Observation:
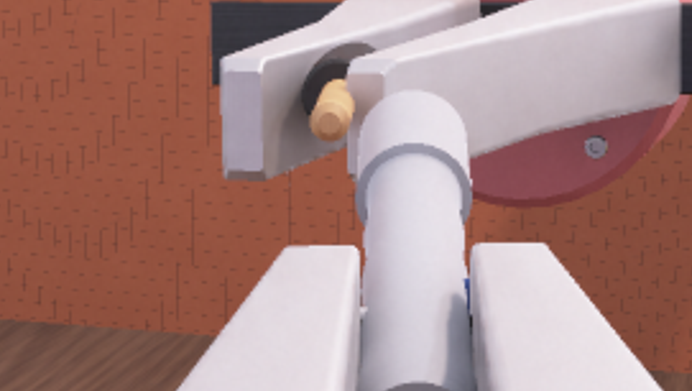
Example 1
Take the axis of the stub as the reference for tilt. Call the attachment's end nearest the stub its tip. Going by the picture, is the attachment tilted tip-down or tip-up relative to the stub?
tip-up

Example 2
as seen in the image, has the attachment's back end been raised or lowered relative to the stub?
it's been lowered.

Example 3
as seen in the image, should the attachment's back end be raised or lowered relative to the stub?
it should be raised.

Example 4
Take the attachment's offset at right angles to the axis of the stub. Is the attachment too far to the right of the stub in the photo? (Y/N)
Y

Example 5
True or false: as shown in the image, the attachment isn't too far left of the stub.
True

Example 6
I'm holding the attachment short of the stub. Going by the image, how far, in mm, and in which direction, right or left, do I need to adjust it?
10 mm, left
